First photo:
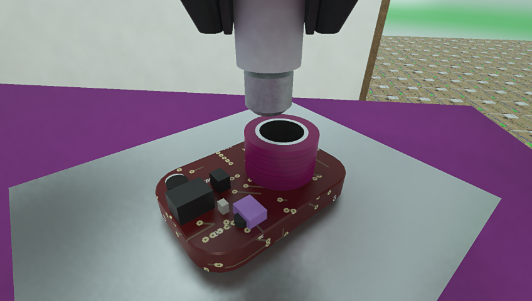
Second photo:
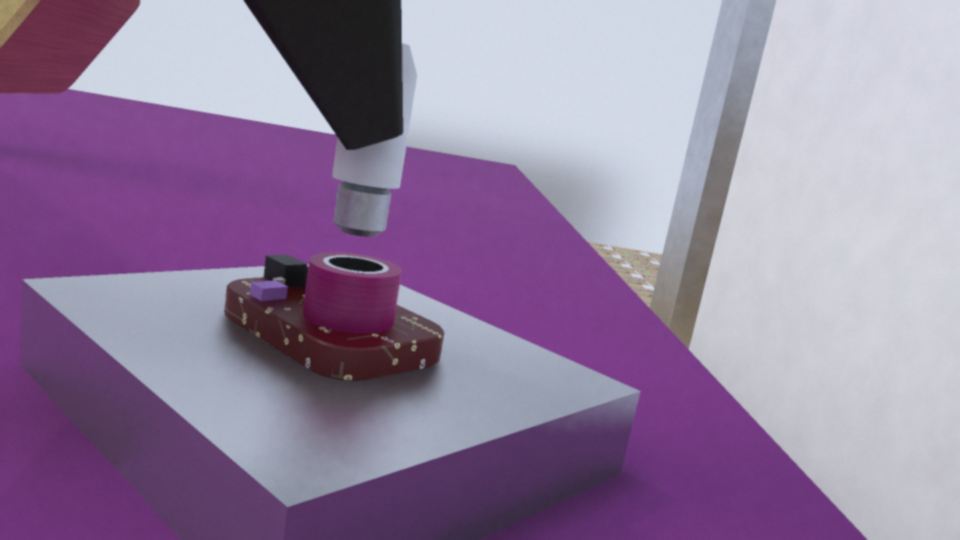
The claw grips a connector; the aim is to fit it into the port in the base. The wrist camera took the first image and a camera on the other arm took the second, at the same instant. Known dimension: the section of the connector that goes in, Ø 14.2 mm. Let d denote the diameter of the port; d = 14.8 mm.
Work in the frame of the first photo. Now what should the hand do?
Move the connector 4.5 mm to the right and 0.8 mm further from the camera. Then push it straight in.
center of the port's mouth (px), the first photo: (281, 130)
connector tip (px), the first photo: (268, 109)
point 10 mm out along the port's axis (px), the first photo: (283, 102)
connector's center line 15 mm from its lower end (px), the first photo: (268, 59)
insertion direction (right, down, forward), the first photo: [-0.02, 0.83, 0.56]
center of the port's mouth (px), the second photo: (356, 264)
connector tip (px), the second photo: (358, 232)
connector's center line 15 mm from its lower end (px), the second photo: (366, 177)
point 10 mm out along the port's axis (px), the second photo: (361, 228)
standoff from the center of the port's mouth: 7.8 mm
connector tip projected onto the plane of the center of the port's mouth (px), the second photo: (354, 260)
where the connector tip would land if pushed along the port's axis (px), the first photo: (267, 131)
